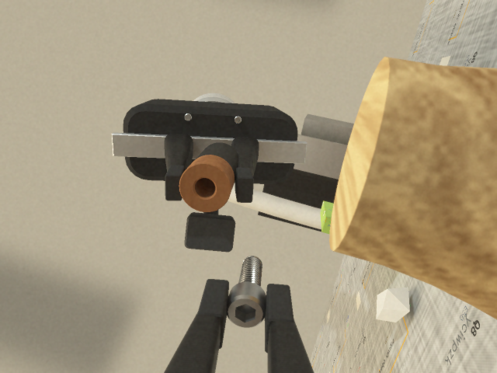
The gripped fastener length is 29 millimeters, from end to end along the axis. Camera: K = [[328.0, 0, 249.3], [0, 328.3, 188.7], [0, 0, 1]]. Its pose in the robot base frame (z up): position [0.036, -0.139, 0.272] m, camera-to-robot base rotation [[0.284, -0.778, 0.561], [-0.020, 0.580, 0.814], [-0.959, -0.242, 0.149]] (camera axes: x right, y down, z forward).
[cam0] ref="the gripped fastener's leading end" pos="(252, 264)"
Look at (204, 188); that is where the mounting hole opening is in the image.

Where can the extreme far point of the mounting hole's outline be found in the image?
(202, 197)
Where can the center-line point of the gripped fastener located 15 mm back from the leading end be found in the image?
(249, 287)
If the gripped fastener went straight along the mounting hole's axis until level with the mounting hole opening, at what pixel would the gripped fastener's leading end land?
(254, 238)
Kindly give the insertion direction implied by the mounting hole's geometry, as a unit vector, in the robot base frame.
[0.80, 0.58, 0.16]
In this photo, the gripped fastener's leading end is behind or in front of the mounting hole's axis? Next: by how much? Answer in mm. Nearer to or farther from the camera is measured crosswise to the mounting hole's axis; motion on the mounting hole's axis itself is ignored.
16.5 mm behind
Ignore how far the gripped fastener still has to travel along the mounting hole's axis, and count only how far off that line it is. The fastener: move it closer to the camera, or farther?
Closer
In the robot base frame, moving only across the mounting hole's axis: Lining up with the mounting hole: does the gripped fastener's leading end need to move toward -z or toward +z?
+z
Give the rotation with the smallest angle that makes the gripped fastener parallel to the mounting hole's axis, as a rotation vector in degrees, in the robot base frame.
[1, -1, 0]
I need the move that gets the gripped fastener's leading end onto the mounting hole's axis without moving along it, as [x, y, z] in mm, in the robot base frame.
[7.8, -17.8, 25.5]
